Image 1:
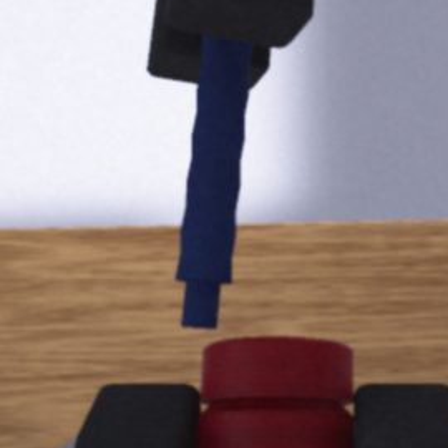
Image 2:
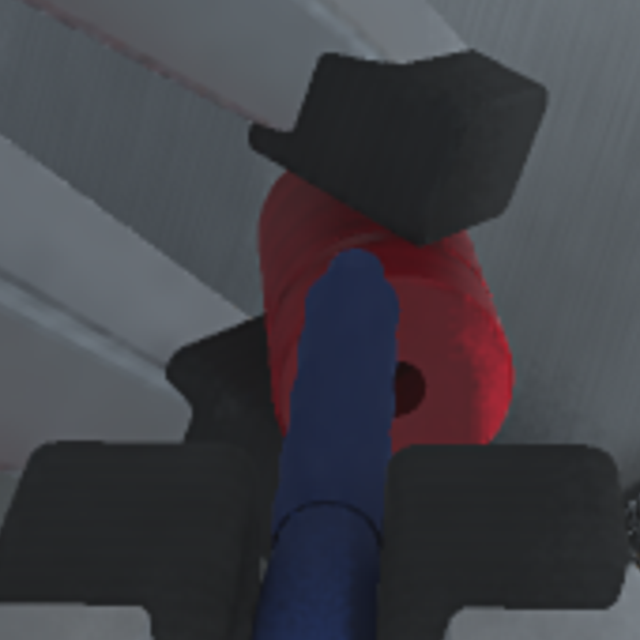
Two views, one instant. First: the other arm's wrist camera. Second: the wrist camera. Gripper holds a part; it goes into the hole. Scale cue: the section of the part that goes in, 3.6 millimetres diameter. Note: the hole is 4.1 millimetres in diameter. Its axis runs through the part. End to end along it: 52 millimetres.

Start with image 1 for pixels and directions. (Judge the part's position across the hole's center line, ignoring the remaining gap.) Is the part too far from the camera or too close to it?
Too close to the camera, by 4.5 mm.
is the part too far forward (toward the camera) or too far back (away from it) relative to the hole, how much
too far forward, 4.5 mm
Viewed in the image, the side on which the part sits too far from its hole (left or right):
Left
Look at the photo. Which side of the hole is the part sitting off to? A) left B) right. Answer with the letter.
A
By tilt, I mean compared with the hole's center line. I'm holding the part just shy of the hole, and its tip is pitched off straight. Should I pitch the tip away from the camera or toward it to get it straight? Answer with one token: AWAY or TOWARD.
TOWARD
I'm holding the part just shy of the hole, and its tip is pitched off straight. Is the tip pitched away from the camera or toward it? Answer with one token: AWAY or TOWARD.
AWAY
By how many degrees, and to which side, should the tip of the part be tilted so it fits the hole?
2.4° to the right
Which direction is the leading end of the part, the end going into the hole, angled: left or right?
left
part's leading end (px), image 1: [198, 328]
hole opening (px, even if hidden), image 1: [278, 347]
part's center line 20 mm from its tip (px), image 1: [218, 134]
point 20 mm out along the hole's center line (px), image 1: [283, 169]
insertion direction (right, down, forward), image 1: [0.00, 0.92, -0.40]
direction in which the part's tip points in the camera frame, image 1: [-0.06, 0.96, -0.27]
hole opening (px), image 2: [395, 389]
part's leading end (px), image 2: [355, 273]
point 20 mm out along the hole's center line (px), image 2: [439, 587]
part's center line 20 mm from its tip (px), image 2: [336, 460]
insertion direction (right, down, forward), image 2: [-0.13, -0.26, 0.96]
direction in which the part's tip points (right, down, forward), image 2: [0.02, -0.27, 0.96]
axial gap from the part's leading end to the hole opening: 1.1 mm
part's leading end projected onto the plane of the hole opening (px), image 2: [354, 265]
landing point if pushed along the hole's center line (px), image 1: [198, 339]
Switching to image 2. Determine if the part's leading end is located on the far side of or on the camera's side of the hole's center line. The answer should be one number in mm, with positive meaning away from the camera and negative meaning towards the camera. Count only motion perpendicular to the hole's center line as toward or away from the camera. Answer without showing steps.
-9.3
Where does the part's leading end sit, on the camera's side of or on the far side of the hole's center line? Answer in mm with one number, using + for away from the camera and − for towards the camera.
-9.3
